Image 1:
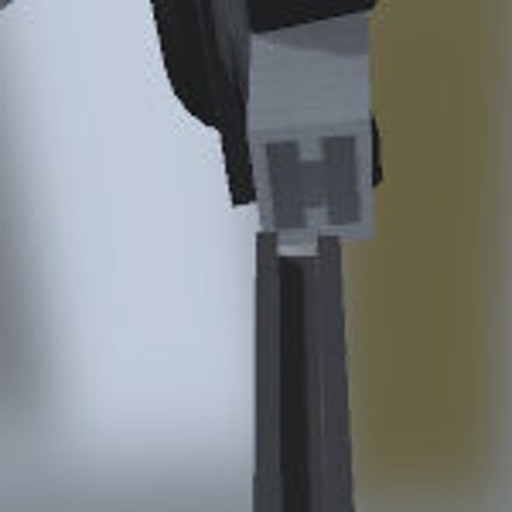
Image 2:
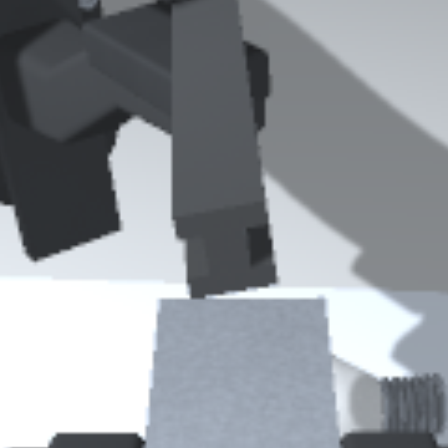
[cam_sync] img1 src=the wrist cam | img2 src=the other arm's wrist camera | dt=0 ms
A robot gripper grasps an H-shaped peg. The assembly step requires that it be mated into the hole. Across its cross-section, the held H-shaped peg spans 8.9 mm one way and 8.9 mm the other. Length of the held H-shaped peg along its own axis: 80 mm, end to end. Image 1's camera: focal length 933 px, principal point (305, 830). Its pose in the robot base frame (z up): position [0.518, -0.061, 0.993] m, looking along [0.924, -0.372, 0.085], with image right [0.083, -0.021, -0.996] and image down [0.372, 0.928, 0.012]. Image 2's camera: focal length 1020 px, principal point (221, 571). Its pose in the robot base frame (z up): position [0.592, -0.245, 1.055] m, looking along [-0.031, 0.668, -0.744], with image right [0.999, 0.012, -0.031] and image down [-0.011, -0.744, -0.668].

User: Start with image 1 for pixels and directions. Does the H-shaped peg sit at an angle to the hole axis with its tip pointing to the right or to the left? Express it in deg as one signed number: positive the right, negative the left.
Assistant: -1

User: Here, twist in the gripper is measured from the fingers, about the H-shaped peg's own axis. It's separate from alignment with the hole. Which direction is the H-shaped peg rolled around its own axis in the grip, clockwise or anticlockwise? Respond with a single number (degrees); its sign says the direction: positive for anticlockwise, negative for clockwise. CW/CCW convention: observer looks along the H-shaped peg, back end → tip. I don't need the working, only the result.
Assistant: -4

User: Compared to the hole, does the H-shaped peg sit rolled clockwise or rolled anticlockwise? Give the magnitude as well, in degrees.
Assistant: 9 degrees clockwise

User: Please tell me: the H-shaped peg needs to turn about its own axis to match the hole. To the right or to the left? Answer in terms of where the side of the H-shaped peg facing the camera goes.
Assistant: Left

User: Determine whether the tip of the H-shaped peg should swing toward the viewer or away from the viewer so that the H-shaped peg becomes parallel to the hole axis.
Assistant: Toward

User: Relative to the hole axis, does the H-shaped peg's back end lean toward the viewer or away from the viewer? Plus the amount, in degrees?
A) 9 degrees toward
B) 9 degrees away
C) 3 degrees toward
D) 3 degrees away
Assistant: C

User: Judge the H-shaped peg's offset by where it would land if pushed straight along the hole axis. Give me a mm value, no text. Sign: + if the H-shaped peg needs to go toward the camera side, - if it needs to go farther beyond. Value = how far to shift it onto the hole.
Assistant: -1

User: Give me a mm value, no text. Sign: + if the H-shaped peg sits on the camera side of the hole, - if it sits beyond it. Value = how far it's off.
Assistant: 1
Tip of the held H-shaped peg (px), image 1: (295, 274)
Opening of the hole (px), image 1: (313, 187)
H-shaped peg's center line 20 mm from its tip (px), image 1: (298, 404)
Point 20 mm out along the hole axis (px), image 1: (313, 310)
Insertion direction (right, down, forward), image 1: [0.01, -0.93, 0.37]
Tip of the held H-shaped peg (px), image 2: (226, 252)
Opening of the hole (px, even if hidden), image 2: (242, 366)
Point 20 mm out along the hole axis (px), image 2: (242, 247)
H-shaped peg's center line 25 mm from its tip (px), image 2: (218, 143)
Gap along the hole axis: 16 mm
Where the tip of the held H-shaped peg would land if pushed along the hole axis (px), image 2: (225, 349)
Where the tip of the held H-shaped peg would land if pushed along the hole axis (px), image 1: (297, 176)

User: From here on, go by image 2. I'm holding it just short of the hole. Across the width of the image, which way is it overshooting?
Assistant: To the left.

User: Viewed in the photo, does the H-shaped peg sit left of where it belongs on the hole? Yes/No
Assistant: Yes
